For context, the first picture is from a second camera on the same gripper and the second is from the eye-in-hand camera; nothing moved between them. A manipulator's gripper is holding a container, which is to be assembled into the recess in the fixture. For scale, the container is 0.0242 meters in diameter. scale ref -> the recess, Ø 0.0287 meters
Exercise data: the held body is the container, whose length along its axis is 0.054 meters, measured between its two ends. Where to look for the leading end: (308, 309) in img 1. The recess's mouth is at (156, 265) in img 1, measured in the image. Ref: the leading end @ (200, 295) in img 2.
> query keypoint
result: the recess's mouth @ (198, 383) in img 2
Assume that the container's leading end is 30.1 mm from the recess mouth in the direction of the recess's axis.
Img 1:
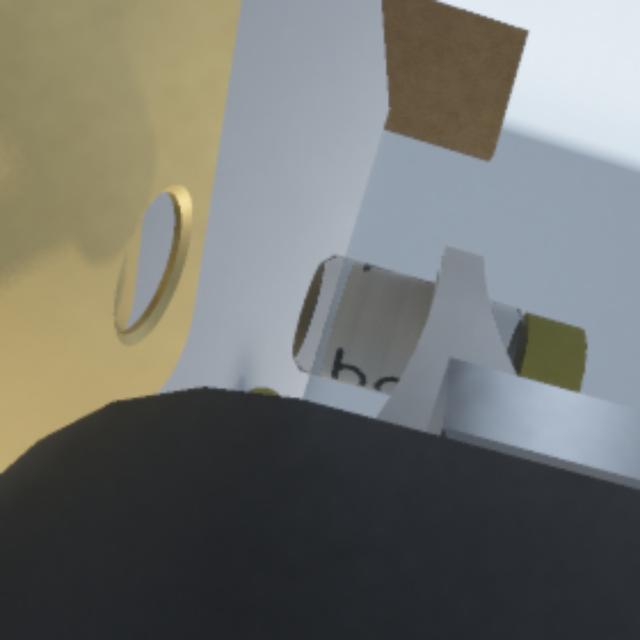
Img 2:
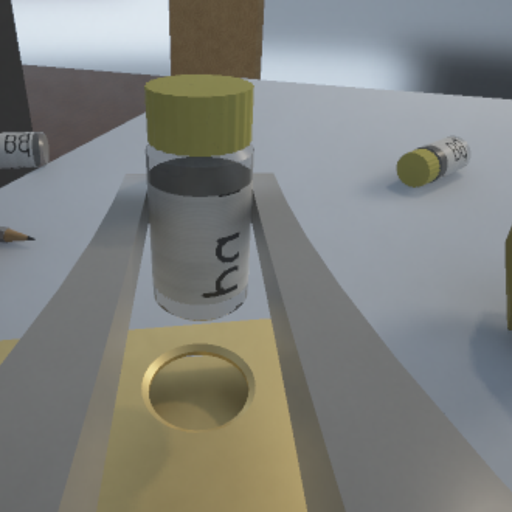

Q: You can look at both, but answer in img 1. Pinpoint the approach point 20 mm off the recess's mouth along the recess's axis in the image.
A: (258, 293)
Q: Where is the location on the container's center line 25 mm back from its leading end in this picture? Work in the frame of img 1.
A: (429, 343)
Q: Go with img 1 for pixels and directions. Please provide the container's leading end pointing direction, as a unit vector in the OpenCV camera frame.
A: [-0.96, -0.28, -0.09]
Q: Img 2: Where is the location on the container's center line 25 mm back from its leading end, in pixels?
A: (200, 209)
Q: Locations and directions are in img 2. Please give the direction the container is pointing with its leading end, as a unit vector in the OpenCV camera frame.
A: [-0.01, 0.90, 0.43]
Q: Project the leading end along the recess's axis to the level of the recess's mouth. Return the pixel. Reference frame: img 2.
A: (201, 381)
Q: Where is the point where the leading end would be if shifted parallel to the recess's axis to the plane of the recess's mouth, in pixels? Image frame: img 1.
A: (157, 267)
